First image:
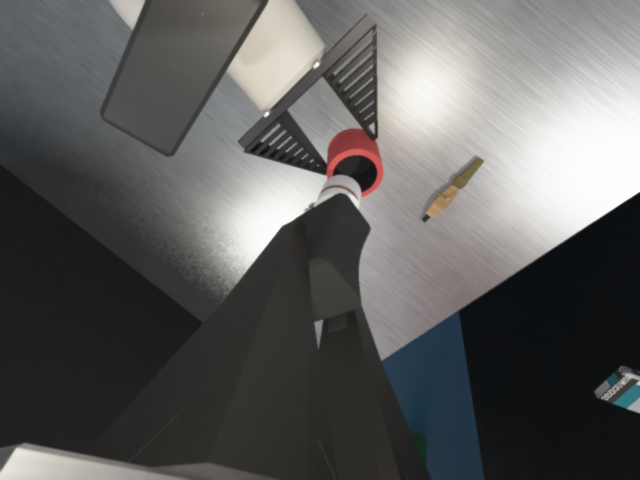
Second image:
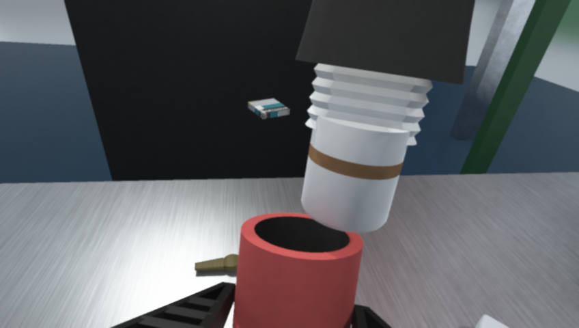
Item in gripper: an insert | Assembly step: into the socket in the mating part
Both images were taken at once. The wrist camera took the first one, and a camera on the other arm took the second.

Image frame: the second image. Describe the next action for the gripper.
Swing the insert's rear end 3° to the left and 12° further from the camera, pivoting on its tip. Shift the insert 9.5 mm to the left. Then slide it straight in.
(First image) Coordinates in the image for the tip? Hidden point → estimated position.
(341, 192)
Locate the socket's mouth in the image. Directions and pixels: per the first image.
(354, 175)
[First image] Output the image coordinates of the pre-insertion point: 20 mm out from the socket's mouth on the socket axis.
(357, 196)
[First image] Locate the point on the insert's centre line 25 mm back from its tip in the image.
(333, 216)
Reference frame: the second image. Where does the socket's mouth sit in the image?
(301, 231)
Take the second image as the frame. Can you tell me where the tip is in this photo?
(342, 209)
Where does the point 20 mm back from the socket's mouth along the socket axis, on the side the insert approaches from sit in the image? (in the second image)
(311, 154)
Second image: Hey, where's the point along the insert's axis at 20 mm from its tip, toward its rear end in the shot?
(359, 132)
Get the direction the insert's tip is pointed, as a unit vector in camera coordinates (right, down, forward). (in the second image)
[-0.13, 0.93, 0.34]
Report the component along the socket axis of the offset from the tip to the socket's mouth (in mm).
7.2 mm
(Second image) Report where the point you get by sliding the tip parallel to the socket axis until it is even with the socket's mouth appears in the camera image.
(339, 237)
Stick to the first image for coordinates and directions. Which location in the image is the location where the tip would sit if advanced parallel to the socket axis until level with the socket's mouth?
(341, 185)
